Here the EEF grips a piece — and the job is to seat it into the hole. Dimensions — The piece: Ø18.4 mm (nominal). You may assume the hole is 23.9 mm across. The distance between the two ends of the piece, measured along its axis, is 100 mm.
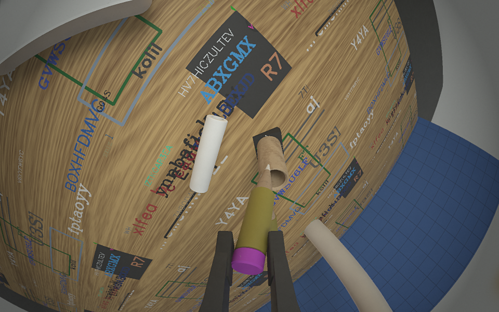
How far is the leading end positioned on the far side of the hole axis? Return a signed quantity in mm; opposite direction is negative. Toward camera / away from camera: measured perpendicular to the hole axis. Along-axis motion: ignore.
-22.6
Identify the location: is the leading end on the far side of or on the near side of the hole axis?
near side
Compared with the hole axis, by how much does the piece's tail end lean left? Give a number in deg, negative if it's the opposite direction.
+10
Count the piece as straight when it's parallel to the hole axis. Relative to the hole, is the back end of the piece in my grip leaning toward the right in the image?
No
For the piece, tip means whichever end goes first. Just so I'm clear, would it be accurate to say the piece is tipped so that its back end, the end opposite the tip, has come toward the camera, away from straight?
Yes
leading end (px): (268, 165)
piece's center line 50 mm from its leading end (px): (260, 205)
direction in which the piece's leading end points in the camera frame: [0.20, -0.53, 0.82]
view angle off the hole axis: 42 degrees
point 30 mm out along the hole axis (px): (277, 202)
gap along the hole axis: 3.6 mm
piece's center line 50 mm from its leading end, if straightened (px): (273, 207)
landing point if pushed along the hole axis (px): (268, 162)
